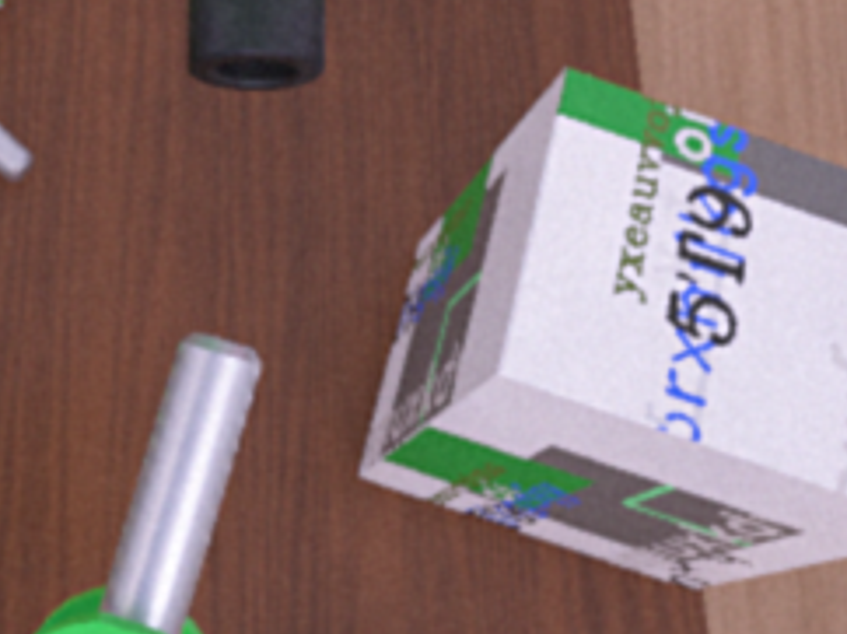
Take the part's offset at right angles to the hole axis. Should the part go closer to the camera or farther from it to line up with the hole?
Farther
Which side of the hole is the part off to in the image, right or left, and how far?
Left, 3 mm
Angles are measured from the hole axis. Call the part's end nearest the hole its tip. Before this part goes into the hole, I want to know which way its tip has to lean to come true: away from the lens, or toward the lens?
Away from the lens
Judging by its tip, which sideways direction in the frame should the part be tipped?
Left
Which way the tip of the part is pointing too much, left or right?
It points too much to the right.
